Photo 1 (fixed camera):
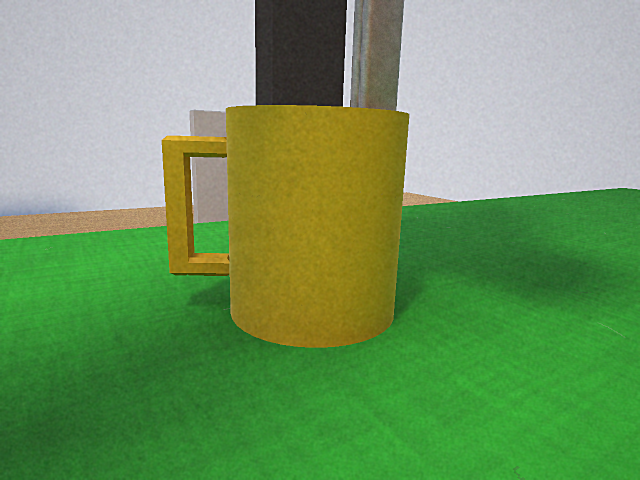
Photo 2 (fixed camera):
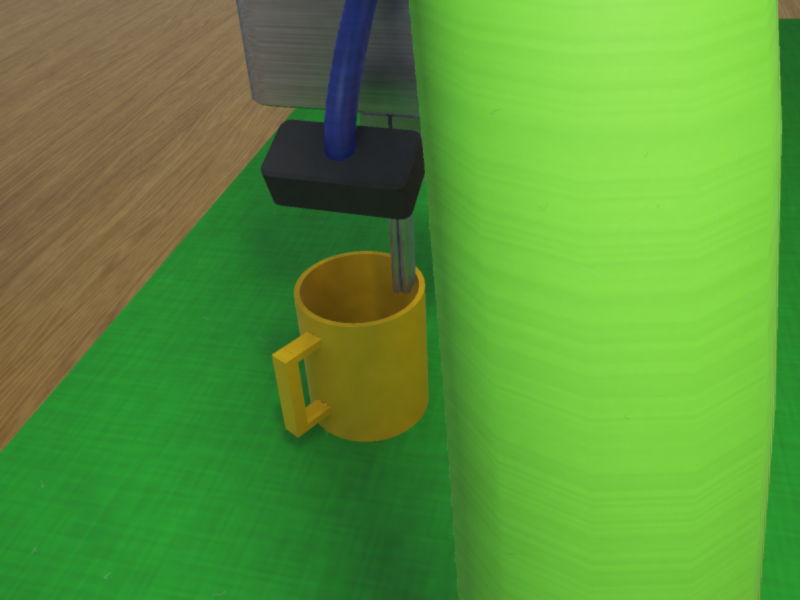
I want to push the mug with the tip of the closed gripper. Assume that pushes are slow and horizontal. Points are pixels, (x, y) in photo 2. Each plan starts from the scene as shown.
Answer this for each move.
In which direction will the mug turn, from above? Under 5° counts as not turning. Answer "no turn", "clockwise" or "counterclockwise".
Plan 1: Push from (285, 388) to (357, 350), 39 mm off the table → clockwise
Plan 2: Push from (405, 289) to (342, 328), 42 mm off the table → counterclockwise
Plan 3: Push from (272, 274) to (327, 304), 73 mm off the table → no turn
